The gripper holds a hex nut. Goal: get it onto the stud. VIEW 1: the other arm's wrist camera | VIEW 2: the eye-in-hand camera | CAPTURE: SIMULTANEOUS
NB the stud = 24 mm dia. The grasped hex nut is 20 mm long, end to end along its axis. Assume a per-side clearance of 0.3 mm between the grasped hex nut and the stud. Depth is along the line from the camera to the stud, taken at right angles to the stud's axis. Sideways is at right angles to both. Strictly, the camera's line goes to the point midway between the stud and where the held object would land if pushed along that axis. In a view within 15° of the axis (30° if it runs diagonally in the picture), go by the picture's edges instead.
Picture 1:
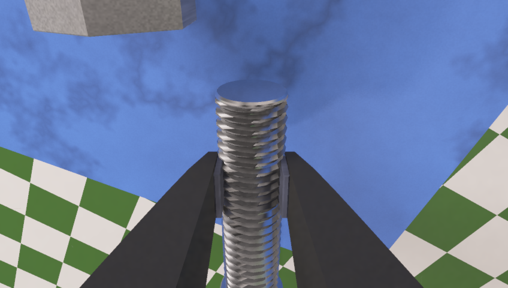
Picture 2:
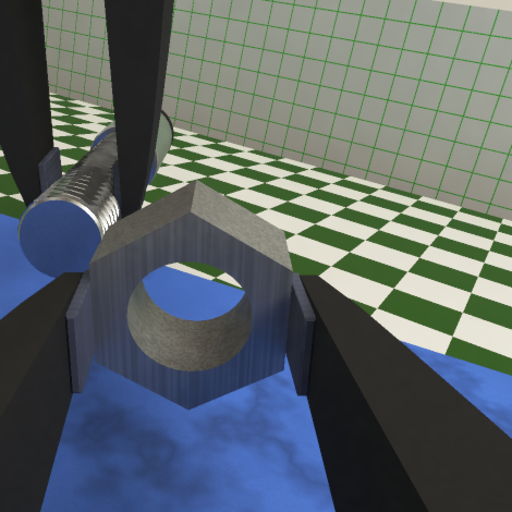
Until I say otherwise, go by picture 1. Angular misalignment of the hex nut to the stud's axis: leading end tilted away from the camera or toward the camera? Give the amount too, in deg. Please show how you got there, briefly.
If it were straight, the hex nut would be seen about 82° from end-on
It's seen about 84° from end-on
Its tail end leans 84 - 82 = 2° away from the camera, so its leading end points toward the camera
=> 2° toward
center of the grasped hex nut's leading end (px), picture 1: (123, 25)
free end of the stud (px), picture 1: (251, 89)
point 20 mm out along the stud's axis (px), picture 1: (251, 22)
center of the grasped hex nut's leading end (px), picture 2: (195, 273)
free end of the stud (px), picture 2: (60, 240)
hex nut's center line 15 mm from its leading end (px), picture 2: (191, 305)
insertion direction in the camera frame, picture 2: [0.07, -0.38, 0.92]
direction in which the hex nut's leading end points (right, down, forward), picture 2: [0.05, -0.42, 0.91]
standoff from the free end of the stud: 19.4 mm
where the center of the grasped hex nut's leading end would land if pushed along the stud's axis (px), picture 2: (200, 243)
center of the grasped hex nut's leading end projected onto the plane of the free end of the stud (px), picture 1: (135, 90)
